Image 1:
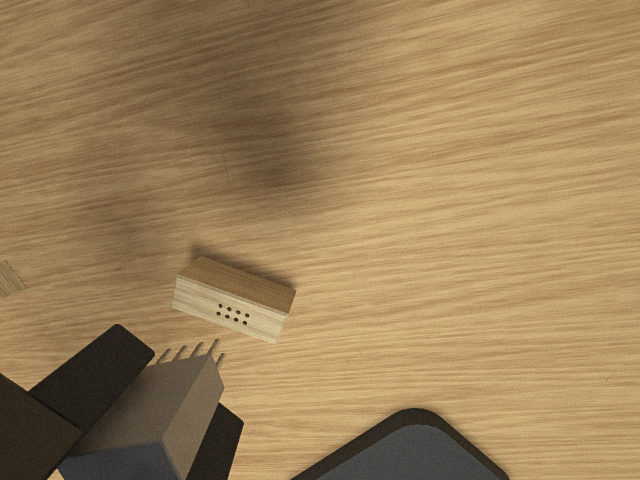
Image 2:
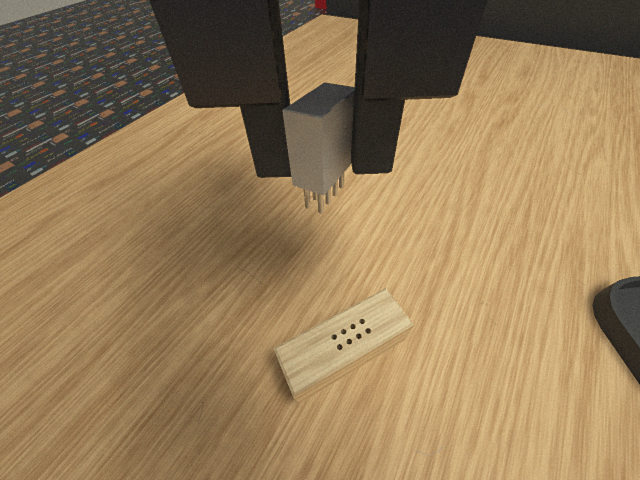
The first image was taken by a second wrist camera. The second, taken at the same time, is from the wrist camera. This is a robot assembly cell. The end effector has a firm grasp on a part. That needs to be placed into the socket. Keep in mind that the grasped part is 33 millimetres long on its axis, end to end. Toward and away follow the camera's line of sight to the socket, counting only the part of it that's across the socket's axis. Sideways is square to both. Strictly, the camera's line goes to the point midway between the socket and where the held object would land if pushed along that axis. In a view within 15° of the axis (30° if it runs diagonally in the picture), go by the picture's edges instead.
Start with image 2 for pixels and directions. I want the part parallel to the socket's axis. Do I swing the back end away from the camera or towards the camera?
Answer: towards
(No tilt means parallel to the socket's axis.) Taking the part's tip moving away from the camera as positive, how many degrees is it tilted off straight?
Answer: -6°
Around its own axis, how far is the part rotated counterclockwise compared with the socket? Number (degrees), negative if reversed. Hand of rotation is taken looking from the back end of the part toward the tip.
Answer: 33
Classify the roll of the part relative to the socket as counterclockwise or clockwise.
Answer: counterclockwise
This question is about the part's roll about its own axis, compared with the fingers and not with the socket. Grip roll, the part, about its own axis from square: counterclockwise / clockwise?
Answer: clockwise
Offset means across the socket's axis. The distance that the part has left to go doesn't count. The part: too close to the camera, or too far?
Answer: Too far
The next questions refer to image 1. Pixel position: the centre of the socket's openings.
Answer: (232, 314)
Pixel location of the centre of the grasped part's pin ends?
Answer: (196, 353)
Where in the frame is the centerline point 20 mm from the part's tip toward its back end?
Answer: (158, 411)
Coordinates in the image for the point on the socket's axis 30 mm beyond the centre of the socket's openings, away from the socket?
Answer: (205, 354)
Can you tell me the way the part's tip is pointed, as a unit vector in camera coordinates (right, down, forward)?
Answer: [0.00, -0.26, 0.97]
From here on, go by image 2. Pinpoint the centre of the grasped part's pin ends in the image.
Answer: (325, 196)
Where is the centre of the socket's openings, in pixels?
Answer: (351, 333)
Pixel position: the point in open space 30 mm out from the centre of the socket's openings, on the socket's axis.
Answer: (354, 308)
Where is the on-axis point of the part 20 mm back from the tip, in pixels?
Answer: (324, 143)
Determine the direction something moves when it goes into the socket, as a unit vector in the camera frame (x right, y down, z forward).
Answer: [0.05, 0.59, 0.81]
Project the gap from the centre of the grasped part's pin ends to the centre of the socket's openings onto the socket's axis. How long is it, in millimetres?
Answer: 59.2 mm
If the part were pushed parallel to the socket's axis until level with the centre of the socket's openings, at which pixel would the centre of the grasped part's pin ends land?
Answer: (329, 276)
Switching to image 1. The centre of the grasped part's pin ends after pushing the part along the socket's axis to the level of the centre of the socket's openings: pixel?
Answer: (257, 269)
